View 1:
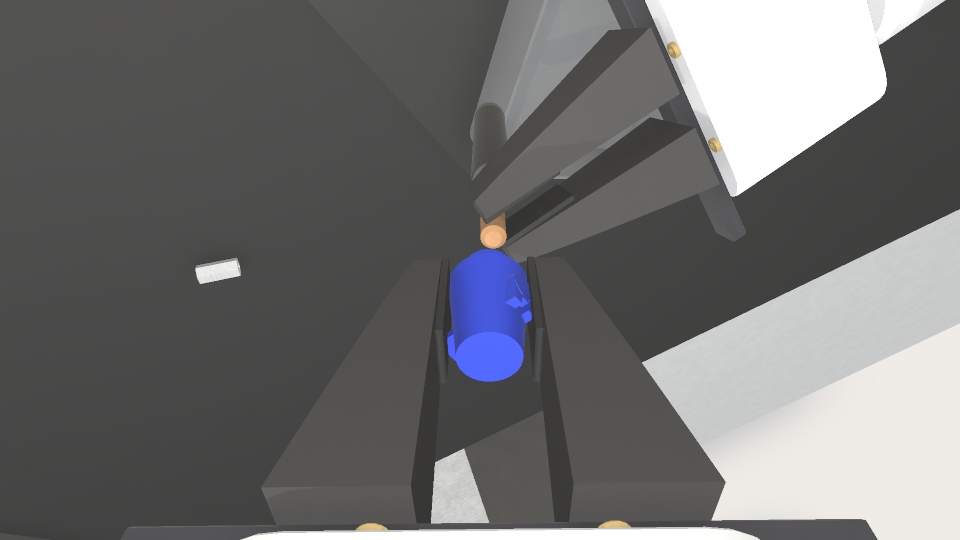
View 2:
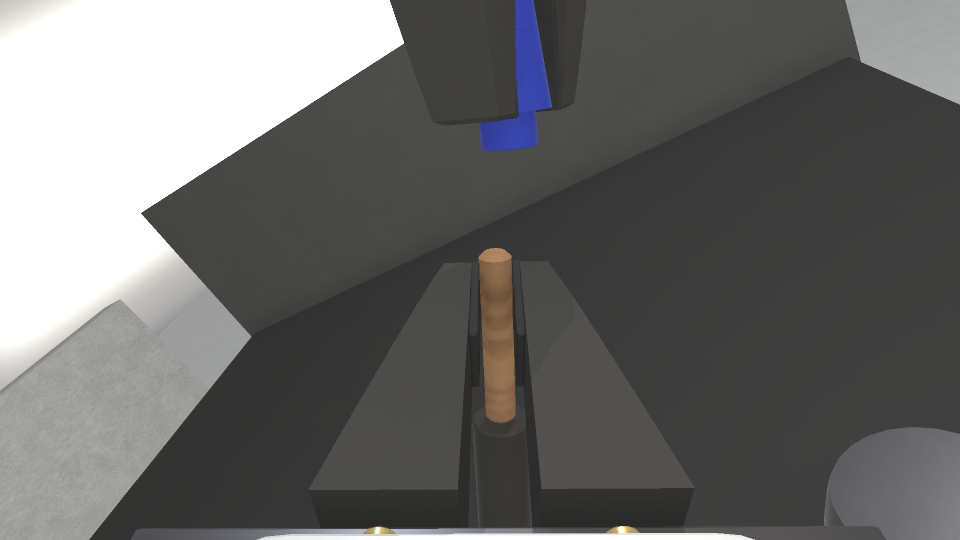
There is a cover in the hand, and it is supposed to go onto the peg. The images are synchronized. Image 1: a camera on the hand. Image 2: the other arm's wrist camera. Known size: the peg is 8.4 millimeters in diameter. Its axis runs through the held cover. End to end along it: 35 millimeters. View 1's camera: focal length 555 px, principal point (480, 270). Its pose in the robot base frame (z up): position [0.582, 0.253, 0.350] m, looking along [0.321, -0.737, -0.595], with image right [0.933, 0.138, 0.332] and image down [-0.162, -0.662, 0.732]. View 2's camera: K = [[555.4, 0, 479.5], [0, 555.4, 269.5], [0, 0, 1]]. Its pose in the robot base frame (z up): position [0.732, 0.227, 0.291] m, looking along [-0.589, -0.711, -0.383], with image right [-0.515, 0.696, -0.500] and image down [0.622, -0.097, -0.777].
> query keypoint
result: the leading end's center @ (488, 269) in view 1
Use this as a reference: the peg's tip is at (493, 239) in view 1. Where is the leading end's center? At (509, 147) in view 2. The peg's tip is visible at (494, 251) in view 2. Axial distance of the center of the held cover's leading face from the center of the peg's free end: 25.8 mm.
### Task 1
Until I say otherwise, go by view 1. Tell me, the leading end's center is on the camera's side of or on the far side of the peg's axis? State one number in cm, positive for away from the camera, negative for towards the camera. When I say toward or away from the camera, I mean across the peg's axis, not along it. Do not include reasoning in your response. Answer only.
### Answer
-0.42
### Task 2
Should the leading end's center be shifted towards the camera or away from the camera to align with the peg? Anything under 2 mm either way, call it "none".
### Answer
away
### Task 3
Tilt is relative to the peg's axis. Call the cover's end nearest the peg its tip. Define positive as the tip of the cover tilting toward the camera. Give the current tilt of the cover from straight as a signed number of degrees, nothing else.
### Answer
4
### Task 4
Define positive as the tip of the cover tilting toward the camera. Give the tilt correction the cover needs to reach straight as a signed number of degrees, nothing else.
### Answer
-4
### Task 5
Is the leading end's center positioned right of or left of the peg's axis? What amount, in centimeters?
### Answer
0.18 cm left
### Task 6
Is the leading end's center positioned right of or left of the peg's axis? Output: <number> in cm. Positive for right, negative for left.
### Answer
-0.18
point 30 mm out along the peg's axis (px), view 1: (495, 289)
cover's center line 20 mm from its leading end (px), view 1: (488, 315)
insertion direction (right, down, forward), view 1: [0.01, -0.51, 0.86]
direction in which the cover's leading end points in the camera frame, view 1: [0.00, -0.57, 0.82]
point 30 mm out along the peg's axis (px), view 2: (490, 129)
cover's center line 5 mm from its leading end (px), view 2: (507, 125)
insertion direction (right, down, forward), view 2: [0.04, 0.94, 0.34]
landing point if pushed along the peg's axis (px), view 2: (512, 251)
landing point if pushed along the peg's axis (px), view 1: (487, 227)
